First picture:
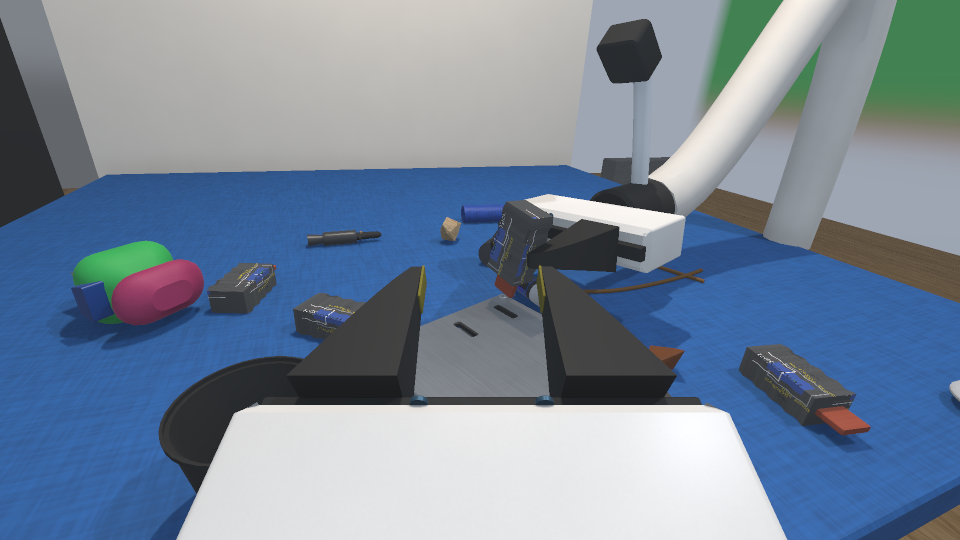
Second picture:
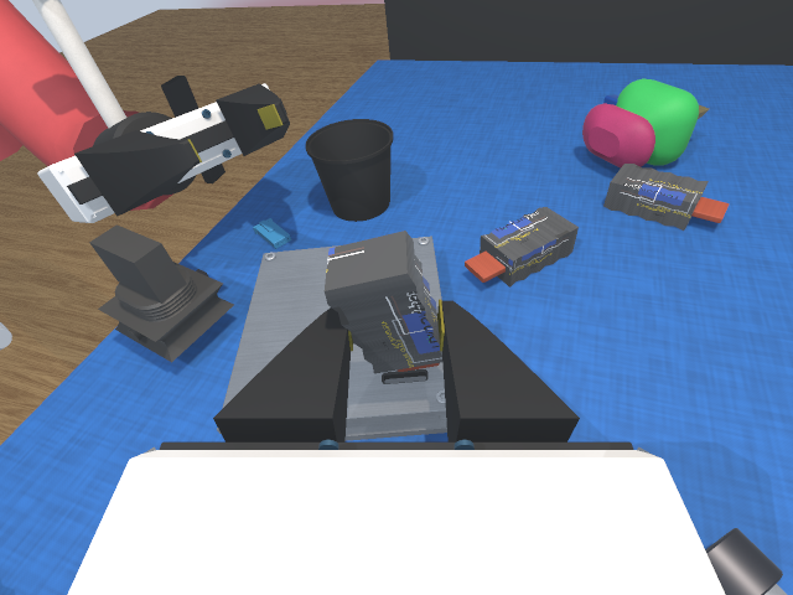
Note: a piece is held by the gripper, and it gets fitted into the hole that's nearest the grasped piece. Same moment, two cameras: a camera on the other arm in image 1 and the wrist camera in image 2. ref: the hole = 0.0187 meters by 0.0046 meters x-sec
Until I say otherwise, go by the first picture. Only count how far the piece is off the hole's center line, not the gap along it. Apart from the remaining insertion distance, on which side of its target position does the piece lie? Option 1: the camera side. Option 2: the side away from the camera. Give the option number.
2

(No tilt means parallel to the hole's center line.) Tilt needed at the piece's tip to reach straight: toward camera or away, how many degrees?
Toward, 5°

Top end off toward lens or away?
toward
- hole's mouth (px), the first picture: (505, 311)
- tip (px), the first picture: (503, 291)
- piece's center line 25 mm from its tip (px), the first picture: (513, 261)
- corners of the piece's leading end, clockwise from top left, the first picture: (494, 285), (497, 284), (513, 297), (509, 298)
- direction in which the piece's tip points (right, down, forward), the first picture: [-0.23, 0.85, 0.47]
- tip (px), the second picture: (418, 365)
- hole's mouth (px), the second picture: (404, 376)
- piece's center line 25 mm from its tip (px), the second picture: (401, 331)
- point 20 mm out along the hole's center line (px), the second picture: (400, 348)
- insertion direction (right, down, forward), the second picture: [0.10, 0.69, 0.71]
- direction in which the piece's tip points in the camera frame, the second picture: [0.29, 0.61, 0.74]
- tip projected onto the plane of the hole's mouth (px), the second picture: (420, 381)
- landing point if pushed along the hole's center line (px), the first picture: (502, 306)
